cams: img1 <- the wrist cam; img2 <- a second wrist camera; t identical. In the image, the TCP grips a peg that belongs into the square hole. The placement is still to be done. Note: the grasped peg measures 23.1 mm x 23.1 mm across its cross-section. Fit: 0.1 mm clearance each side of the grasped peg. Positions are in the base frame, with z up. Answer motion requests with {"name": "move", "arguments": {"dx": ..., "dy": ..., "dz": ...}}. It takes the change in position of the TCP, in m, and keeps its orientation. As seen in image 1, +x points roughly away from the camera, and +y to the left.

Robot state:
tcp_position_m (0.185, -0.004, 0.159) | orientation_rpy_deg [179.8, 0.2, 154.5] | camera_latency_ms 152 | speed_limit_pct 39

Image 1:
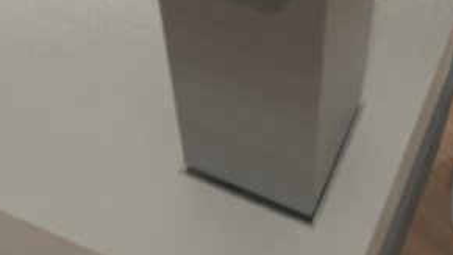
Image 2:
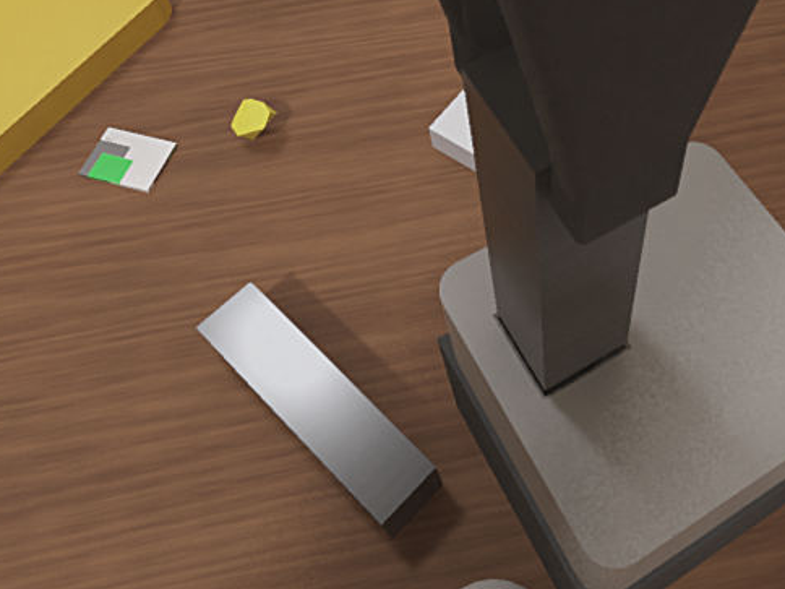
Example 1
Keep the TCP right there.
{"name": "move", "arguments": {"dx": 0.000, "dy": 0.000, "dz": 0.000}}

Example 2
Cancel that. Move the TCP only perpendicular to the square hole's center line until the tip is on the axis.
{"name": "move", "arguments": {"dx": 0.000, "dy": 0.000, "dz": 0.000}}
